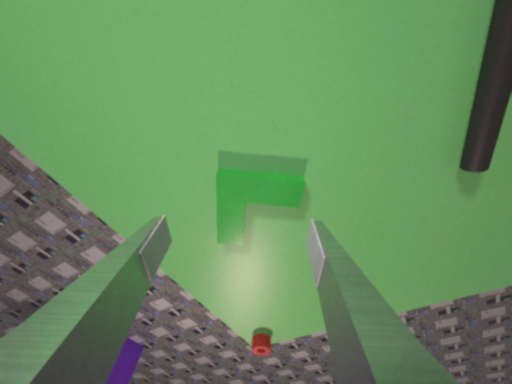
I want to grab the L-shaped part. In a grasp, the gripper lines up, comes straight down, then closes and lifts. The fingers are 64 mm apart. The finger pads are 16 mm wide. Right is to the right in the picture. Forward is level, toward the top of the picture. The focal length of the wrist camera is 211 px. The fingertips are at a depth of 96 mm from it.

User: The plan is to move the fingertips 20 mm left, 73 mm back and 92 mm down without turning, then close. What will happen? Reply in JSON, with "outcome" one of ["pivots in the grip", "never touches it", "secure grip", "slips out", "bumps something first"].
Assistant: {"outcome": "secure grip"}

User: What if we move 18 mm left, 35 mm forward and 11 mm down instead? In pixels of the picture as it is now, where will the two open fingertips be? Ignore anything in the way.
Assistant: (119, 146) and (272, 148)

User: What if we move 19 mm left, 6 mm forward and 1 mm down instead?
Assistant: (124, 216) and (266, 219)
